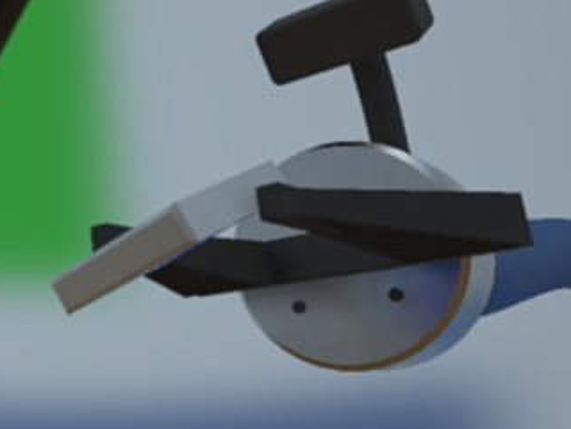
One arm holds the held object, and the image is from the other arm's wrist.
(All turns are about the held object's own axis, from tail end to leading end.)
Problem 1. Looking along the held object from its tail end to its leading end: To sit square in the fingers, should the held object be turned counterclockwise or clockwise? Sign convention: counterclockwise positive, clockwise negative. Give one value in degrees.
16
